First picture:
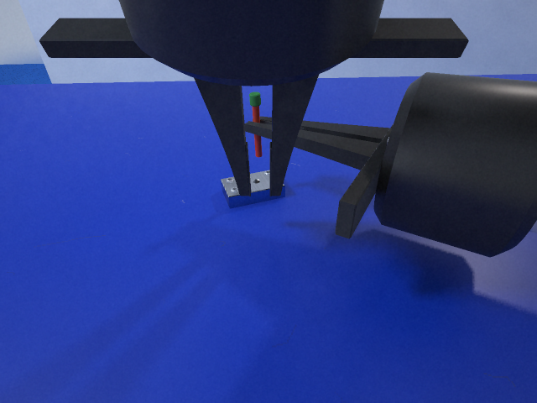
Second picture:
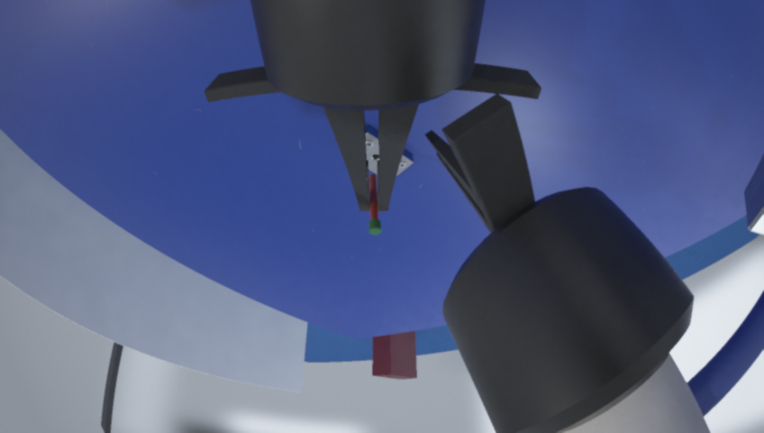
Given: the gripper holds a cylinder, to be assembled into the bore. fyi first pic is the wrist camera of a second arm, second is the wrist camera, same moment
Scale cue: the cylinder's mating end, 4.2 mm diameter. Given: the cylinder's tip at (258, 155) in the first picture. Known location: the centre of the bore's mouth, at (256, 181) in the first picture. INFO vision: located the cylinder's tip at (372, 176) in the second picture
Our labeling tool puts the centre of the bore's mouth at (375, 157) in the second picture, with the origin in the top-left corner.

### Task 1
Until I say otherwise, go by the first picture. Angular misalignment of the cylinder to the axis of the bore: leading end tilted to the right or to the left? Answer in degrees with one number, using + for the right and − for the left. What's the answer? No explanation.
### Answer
+1
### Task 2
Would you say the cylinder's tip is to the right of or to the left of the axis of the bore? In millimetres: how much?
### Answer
Right, 2.3 mm
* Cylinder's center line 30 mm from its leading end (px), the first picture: (255, 110)
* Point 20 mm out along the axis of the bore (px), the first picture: (255, 154)
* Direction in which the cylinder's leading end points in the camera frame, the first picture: [0.04, 0.80, 0.60]
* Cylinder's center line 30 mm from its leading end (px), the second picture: (374, 216)
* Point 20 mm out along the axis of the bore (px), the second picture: (375, 179)
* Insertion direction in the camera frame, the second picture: [0.00, -0.80, 0.59]
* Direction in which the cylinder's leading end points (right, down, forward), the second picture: [-0.05, -0.80, 0.60]
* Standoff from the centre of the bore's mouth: 18.9 mm
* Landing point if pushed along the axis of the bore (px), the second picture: (373, 155)
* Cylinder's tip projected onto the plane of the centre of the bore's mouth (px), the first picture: (259, 181)
